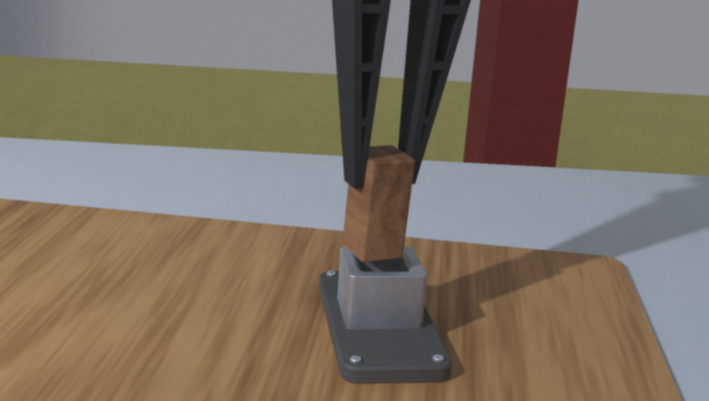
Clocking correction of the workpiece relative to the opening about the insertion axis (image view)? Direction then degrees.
CW 19 deg

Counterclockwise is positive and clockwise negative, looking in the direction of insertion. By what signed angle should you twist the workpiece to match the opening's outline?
-19°

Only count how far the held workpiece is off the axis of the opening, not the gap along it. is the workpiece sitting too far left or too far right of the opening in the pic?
too far left

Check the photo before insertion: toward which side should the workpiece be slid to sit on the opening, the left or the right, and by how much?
The right, 5 mm

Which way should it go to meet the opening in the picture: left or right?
Right

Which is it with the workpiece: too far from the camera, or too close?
Too close to the camera, 5 mm.

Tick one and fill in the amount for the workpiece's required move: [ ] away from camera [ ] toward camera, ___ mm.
Away from camera, 5 mm

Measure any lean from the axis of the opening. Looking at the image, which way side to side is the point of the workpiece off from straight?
Left

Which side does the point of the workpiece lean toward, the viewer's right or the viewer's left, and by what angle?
The viewer's left, 2°

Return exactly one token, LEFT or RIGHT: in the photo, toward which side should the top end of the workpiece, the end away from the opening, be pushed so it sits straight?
LEFT
